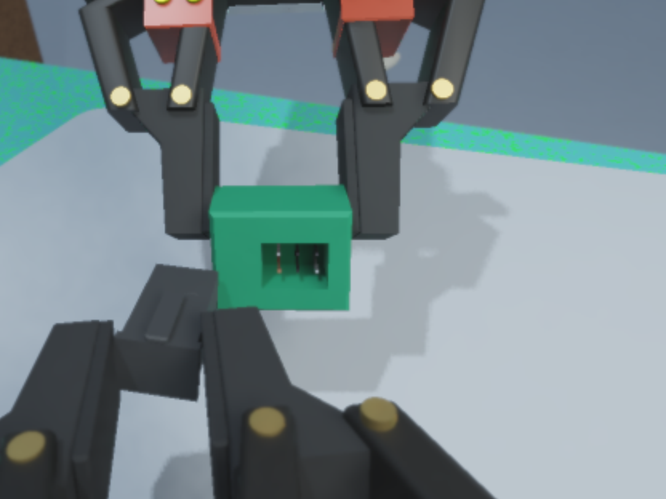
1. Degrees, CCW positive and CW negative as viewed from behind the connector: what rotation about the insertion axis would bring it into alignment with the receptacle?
5.3°
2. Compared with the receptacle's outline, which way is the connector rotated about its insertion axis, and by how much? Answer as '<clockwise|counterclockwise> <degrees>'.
clockwise 5.3
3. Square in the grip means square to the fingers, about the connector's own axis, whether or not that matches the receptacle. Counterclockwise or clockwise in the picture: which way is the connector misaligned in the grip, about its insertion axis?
clockwise
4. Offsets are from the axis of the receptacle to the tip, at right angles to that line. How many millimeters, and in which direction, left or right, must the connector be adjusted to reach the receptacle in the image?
23 mm, right
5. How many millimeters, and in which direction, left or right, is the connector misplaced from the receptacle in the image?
23 mm, left
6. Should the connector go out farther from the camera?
No
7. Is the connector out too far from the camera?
Yes
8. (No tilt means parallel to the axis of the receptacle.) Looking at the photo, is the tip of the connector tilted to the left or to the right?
To the right.
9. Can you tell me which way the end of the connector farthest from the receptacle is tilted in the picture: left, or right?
Left
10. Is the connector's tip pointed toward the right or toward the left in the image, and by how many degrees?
Toward the right, 3.8°
